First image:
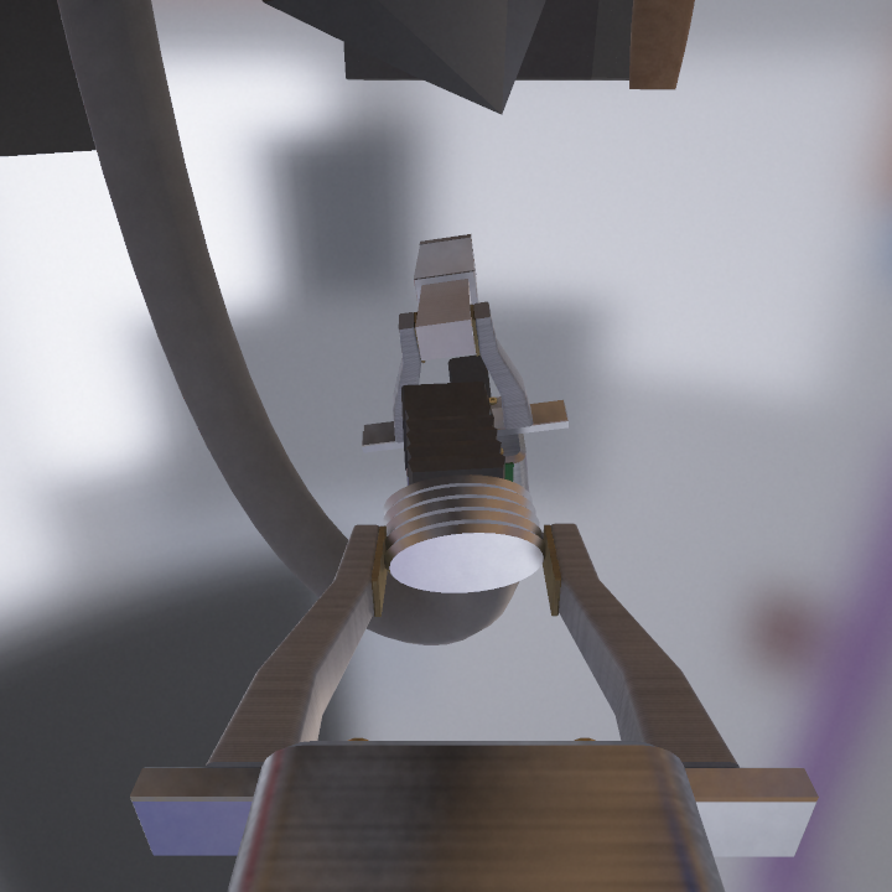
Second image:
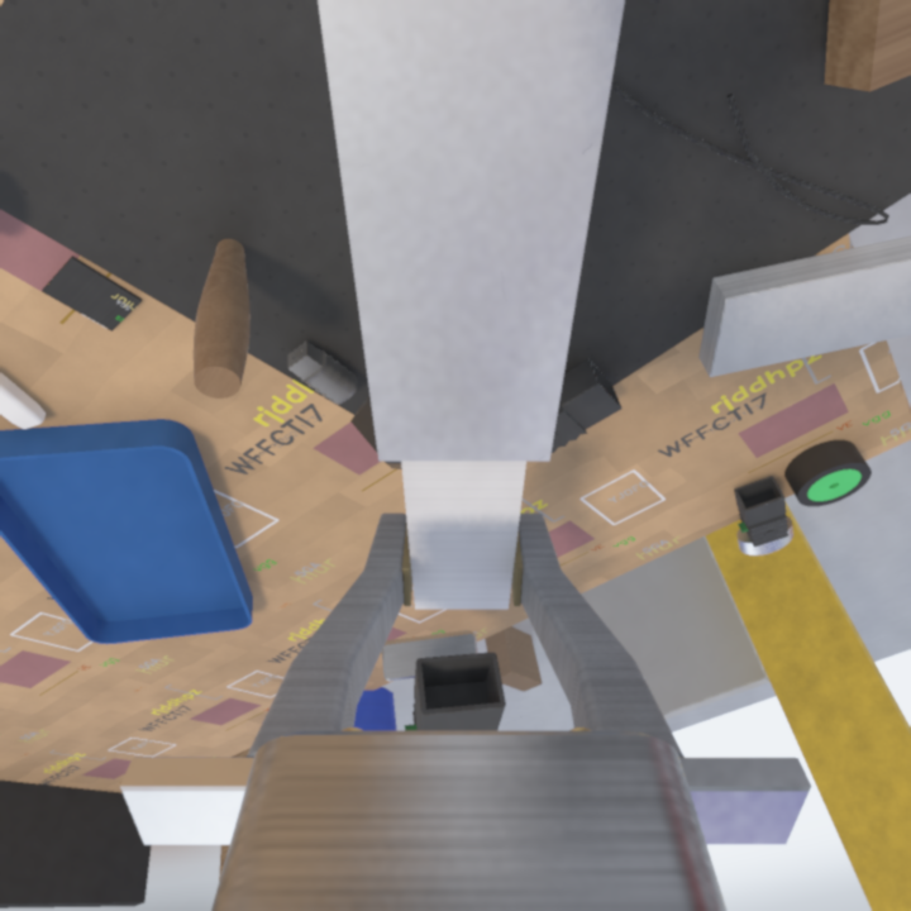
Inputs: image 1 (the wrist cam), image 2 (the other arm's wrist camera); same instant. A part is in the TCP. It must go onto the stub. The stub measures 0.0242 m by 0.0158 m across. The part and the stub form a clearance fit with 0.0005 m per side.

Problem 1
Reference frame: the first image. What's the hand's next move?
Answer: Swing the part's back end 5 degrees left and 2 degrees to the near side, pivoting on its leading end. Roll it 7 degrees counterclockwise, as seen from its back end. Then guide it straight on.
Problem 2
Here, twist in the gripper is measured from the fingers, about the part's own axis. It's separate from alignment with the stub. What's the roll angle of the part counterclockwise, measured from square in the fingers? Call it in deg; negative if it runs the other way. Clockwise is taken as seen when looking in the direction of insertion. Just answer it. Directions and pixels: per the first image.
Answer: 0
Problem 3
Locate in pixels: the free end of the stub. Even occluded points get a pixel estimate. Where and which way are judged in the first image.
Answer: (445, 340)
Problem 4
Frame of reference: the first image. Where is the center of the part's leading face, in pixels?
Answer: (443, 409)
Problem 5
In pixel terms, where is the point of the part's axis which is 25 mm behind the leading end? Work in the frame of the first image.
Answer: (449, 446)
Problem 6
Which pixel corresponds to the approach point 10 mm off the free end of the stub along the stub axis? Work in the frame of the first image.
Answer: (445, 348)
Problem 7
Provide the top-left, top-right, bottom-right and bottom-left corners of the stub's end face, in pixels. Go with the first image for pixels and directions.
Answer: (415, 327), (470, 319), (475, 353), (421, 360)
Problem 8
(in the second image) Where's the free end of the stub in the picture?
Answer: (461, 582)
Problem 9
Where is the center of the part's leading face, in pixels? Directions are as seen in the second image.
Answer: (460, 682)
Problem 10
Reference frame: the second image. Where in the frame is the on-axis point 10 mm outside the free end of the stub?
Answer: (461, 600)
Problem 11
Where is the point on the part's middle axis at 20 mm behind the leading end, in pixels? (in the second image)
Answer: (455, 706)
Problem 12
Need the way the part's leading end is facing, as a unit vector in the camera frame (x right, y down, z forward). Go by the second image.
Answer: [0.08, -0.68, -0.73]
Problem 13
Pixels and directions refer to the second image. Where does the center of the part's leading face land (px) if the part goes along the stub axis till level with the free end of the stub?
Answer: (461, 582)
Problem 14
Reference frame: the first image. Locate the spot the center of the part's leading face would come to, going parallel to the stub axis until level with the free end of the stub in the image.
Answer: (445, 340)
